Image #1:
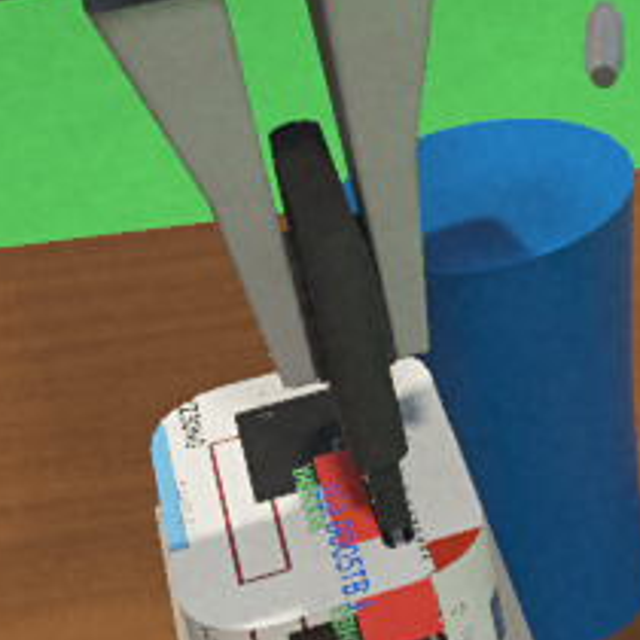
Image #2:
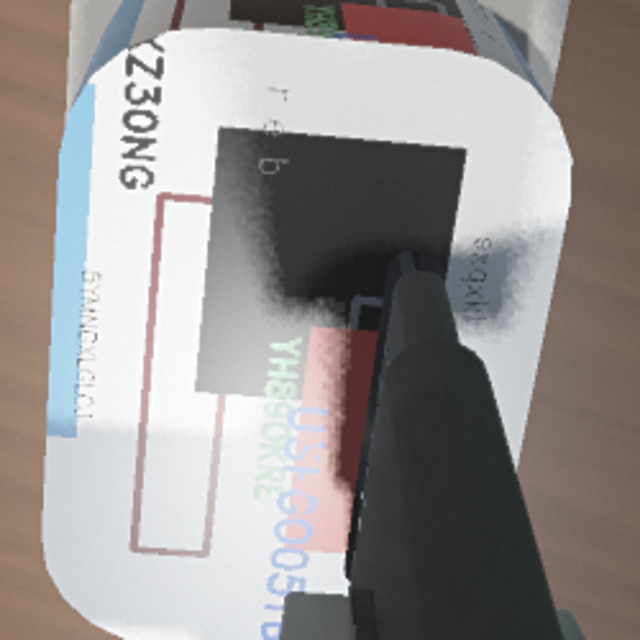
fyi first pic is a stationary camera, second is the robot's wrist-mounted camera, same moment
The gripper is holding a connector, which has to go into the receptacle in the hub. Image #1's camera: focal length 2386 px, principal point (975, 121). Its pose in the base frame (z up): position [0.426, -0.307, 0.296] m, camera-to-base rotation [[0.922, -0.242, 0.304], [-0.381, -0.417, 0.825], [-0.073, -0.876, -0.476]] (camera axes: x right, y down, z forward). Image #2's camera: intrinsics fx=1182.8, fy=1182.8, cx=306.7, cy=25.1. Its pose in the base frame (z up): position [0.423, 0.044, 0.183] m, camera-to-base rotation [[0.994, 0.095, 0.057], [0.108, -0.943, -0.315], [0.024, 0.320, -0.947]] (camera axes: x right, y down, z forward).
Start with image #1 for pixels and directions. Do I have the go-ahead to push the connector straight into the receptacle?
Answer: Yes. It's lined up and straight, so slide it straight in.
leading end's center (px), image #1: (376, 462)
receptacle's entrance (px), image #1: (379, 477)
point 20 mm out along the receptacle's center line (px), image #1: (351, 359)
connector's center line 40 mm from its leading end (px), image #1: (319, 218)
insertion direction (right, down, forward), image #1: [0.07, 0.88, 0.48]
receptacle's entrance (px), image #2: (390, 427)
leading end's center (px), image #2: (394, 447)
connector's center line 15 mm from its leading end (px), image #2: (414, 587)
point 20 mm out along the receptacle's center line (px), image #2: (416, 612)
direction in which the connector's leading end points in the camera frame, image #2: [-0.03, -0.33, 0.95]
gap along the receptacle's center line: 2.6 mm
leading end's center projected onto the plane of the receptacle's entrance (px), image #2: (391, 427)
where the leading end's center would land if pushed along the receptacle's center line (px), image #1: (380, 477)
